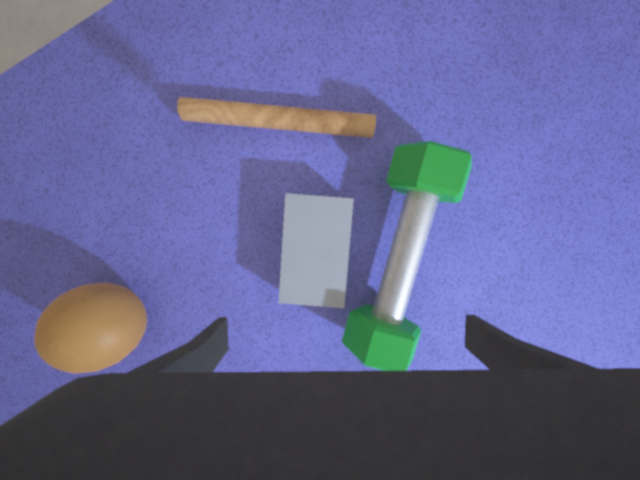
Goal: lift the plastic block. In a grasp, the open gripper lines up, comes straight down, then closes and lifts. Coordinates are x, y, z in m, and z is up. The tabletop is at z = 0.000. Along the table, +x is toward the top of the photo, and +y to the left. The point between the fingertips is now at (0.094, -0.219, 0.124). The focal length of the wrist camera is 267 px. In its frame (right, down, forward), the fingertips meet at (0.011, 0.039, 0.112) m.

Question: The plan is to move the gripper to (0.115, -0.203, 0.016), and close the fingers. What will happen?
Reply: It's held firmly, and lifts cleanly.

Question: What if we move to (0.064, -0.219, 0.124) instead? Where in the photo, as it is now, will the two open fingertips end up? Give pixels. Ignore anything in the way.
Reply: (230, 400) and (461, 398)

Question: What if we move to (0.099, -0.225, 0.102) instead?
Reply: (254, 304) and (453, 302)
